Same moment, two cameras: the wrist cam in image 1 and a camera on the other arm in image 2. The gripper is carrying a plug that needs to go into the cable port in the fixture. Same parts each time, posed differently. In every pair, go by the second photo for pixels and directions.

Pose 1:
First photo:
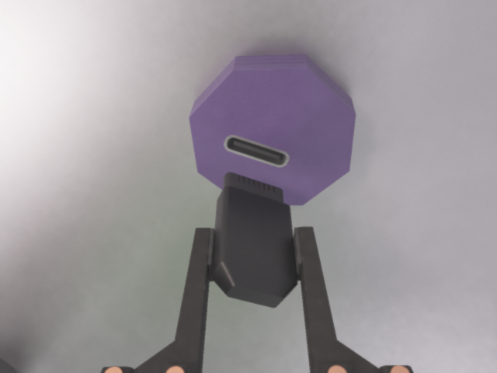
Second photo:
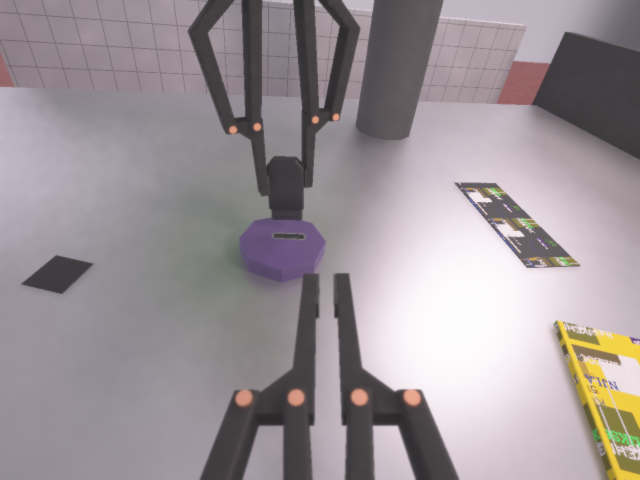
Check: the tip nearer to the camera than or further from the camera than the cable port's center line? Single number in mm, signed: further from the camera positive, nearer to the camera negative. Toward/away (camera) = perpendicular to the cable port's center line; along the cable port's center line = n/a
6.8

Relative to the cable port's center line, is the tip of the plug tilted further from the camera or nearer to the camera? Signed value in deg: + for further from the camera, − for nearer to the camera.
-2

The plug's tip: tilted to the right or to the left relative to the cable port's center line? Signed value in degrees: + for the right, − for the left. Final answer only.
5

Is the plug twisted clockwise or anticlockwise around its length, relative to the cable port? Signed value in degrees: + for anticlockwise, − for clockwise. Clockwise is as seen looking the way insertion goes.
-4
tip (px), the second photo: (287, 218)

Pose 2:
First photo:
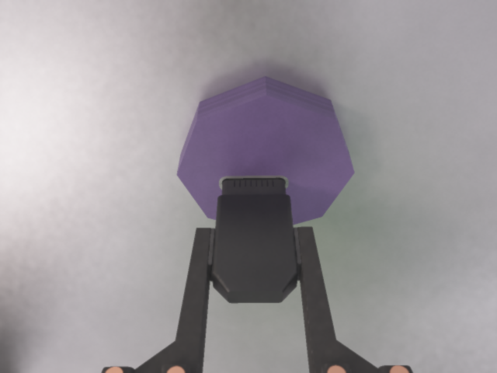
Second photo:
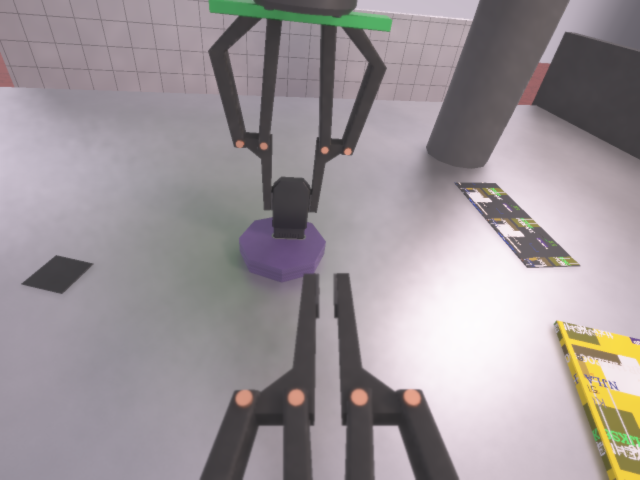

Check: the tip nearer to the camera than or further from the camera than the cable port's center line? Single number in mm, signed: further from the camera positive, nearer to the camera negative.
0.0

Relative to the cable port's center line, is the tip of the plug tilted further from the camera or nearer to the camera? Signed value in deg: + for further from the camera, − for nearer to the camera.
0

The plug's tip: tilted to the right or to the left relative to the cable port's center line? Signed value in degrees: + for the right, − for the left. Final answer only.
0

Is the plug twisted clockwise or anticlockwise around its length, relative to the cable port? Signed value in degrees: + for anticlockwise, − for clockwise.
0
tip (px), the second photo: (288, 235)

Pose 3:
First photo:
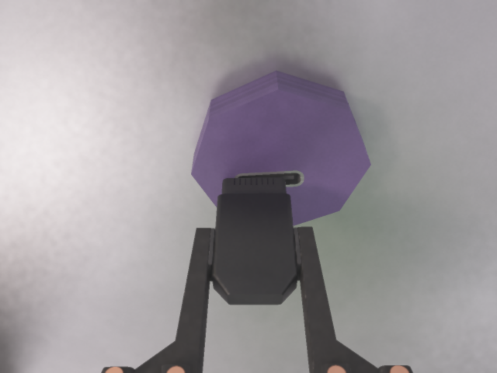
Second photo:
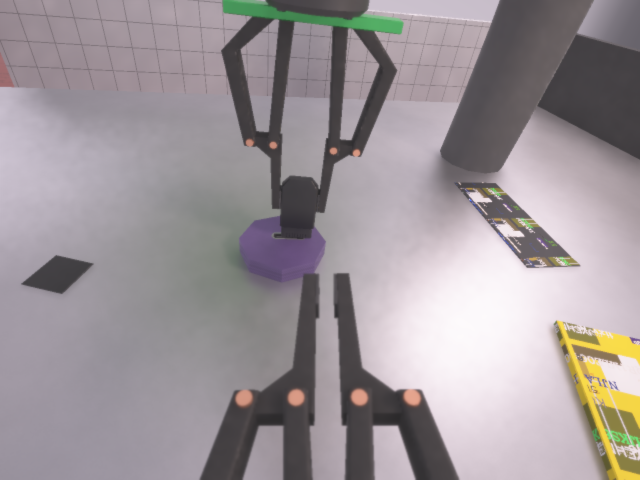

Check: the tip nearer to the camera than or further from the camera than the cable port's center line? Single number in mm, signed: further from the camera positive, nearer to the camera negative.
0.7

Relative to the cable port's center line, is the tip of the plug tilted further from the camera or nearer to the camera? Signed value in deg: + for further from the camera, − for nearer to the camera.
-3

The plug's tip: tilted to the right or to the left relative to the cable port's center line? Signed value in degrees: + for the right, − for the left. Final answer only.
0

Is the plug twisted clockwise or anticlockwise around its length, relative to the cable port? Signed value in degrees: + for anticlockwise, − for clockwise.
-3
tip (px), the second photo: (296, 235)
